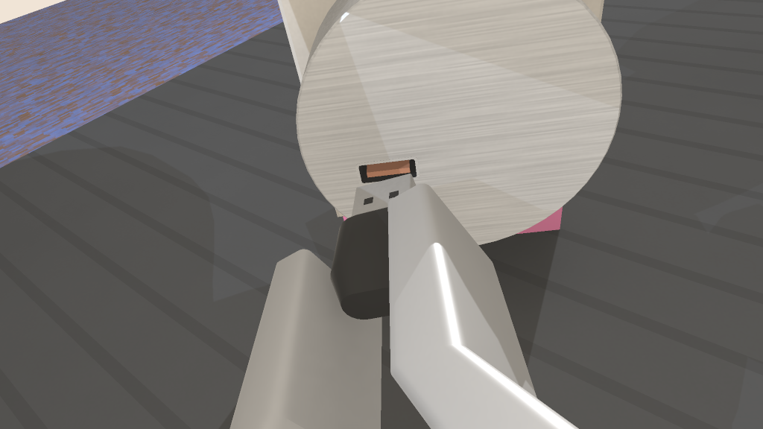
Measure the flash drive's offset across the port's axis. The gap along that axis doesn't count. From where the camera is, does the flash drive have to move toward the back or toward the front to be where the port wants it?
back
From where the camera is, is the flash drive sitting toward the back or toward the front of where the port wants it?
front
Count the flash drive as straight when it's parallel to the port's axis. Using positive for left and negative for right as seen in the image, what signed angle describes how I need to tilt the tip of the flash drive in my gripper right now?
4°
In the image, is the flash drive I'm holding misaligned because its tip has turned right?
Yes
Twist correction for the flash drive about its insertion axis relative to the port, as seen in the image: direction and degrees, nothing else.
clockwise 12°
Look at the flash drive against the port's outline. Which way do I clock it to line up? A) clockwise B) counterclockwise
A
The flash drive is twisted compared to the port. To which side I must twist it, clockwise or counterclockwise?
Clockwise
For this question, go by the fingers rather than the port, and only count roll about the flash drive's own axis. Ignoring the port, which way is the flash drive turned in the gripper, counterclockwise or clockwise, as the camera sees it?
It's turned clockwise in the gripper.
